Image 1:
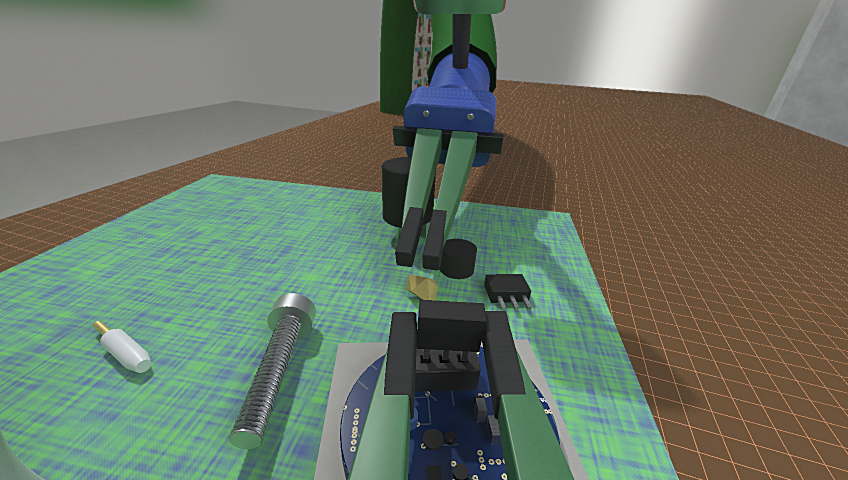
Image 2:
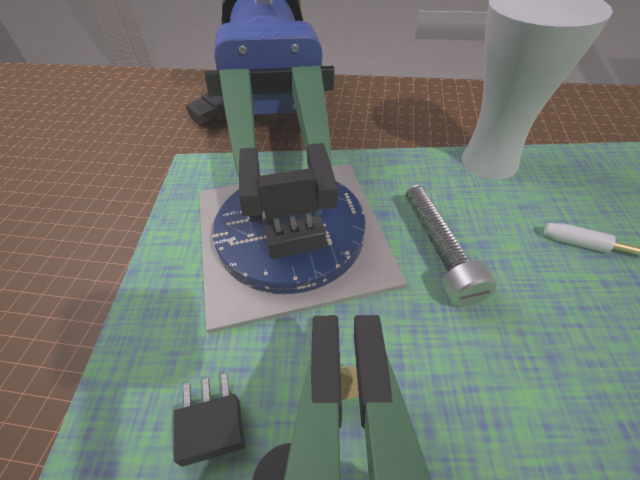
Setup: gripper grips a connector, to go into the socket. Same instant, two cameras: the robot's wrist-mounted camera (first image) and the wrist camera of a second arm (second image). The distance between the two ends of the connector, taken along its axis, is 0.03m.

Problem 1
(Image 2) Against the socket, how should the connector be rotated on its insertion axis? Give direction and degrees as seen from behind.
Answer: Anticlockwise 5°

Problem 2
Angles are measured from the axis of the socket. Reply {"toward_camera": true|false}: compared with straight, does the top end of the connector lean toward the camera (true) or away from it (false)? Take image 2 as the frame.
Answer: {"toward_camera": false}
